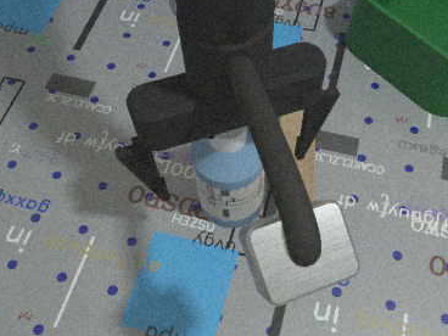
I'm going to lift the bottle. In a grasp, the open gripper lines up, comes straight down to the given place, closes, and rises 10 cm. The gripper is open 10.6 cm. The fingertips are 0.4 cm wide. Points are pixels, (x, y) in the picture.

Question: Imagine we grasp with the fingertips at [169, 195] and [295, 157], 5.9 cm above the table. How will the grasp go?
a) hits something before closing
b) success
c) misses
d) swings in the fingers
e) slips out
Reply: b
